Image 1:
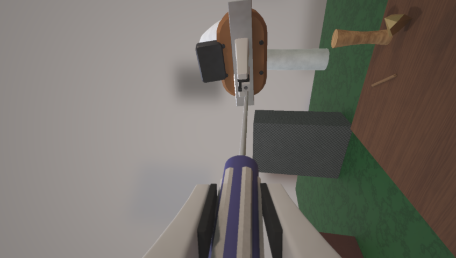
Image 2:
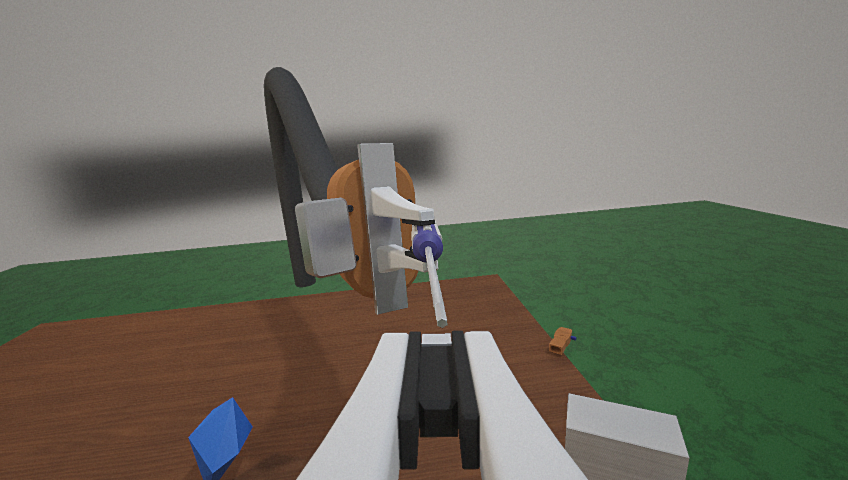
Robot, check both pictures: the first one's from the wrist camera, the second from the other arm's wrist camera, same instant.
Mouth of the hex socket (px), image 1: (245, 87)
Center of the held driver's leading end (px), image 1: (246, 96)
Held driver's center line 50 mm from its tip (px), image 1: (243, 132)
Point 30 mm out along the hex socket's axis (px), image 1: (246, 105)
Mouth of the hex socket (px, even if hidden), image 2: (436, 347)
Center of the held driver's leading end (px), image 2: (442, 323)
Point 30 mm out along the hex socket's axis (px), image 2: (435, 300)
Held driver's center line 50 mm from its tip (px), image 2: (431, 265)
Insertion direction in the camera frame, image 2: [-0.02, 0.19, -0.98]
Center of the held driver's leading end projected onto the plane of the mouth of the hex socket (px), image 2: (443, 348)
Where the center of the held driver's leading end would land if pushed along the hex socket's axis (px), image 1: (246, 89)

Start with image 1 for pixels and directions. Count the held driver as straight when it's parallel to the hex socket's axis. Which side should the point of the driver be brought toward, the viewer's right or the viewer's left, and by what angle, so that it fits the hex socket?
The viewer's left, 2.4°

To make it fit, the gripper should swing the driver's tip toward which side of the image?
Left

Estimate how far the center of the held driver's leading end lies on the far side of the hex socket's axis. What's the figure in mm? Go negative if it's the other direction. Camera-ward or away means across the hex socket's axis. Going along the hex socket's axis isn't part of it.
+2

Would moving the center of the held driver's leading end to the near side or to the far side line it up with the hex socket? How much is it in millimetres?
Near side, 2 mm

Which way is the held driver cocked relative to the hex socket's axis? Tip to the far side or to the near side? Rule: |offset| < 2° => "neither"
Far side

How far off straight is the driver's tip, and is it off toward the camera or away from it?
3.3°, away from the camera

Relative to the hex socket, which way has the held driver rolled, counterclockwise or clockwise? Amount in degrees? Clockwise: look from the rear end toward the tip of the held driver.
Clockwise, 3.1°

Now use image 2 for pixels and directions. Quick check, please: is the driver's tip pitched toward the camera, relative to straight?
No

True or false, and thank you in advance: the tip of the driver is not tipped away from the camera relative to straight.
False
